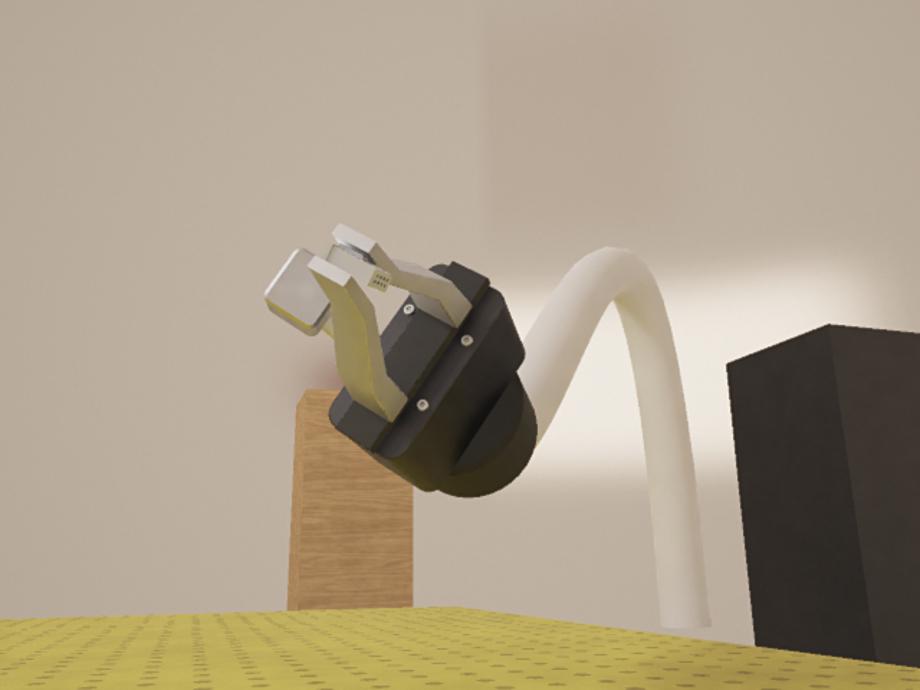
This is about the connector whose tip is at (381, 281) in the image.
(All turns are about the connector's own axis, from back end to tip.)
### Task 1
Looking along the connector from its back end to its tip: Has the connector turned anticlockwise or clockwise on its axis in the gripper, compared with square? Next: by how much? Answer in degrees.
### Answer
clockwise, 19 degrees
